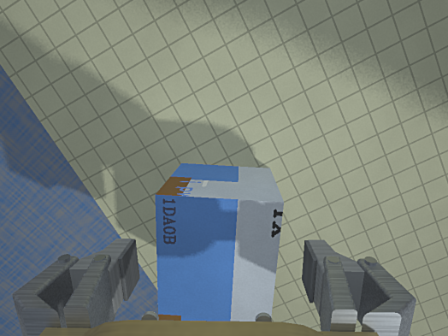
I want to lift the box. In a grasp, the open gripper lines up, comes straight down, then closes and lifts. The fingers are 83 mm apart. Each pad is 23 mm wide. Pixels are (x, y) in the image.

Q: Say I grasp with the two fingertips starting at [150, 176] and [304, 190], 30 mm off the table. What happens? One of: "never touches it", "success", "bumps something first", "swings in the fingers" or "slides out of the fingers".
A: success
